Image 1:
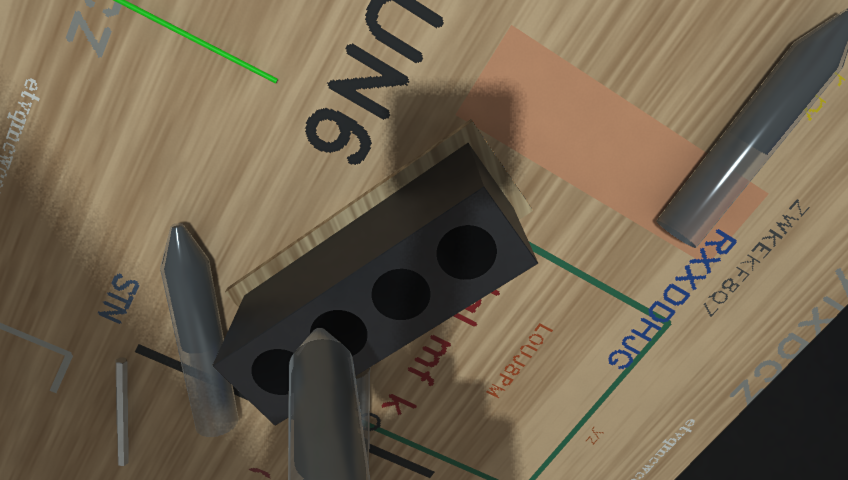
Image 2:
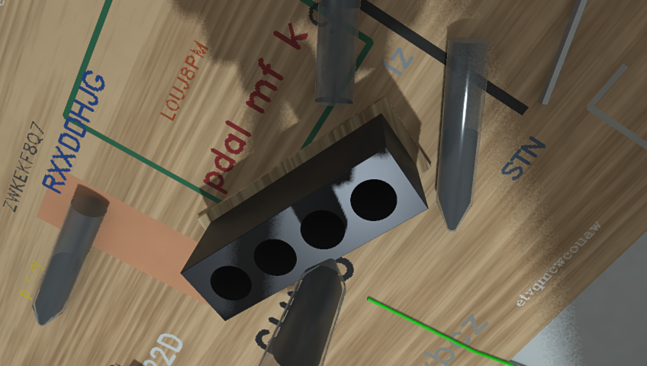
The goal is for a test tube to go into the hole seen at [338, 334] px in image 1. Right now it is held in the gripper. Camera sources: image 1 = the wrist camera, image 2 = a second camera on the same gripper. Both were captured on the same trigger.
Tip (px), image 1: [319, 334]
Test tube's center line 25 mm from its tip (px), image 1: [322, 380]
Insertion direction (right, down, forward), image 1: [-0.04, -0.42, 0.91]
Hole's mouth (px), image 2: [322, 230]
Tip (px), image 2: [331, 263]
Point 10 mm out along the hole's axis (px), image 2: [321, 241]
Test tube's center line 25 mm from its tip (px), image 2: [318, 296]
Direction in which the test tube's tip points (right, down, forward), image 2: [0.22, -0.38, 0.90]
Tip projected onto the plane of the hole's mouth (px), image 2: [332, 247]
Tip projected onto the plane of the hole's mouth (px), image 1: [323, 313]
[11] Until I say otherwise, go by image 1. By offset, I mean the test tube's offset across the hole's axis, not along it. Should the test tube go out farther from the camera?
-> Yes
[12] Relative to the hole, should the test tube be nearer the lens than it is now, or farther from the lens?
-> Farther
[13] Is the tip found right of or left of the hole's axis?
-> Left
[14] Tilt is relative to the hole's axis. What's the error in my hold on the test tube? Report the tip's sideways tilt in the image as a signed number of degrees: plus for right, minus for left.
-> -8.7°
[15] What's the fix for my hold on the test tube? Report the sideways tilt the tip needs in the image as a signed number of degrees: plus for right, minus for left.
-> 8.7°
